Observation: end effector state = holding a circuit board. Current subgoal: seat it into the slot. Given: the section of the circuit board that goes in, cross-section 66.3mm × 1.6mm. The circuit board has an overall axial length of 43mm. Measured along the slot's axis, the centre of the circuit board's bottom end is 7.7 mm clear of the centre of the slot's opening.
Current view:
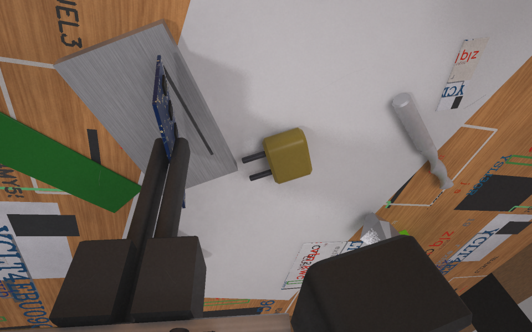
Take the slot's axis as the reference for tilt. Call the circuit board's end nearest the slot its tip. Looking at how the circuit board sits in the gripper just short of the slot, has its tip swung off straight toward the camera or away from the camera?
Its tip has swung 3.1° toward the camera.
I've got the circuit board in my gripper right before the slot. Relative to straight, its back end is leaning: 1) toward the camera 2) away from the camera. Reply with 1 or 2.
2
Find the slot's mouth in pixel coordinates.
(190, 116)
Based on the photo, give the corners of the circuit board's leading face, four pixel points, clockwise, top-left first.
(157, 57), (161, 57), (184, 153), (181, 153)
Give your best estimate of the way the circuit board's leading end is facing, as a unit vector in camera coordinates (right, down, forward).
[-0.20, -0.70, 0.69]
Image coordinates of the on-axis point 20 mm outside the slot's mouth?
(190, 135)
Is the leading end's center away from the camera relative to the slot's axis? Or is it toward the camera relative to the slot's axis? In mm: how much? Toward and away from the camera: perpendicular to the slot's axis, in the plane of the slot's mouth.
7 mm toward
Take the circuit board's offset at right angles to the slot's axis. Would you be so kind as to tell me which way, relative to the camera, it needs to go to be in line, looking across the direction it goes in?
Away from the camera
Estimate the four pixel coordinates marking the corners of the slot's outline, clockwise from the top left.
(160, 68), (164, 66), (213, 153), (210, 154)
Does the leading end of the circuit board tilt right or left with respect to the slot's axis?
left
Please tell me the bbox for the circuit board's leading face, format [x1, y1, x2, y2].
[157, 57, 184, 153]
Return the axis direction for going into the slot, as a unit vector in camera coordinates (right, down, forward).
[-0.19, -0.66, 0.73]
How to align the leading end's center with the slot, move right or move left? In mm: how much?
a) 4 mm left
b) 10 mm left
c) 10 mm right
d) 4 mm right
c
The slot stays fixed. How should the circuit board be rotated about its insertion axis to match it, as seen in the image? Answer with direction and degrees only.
counterclockwise 17.0 degrees
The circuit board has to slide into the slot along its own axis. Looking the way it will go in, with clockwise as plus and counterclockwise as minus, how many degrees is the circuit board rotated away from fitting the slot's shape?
+17.0°
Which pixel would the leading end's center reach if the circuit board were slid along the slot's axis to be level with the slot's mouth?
(173, 104)
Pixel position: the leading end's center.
(172, 111)
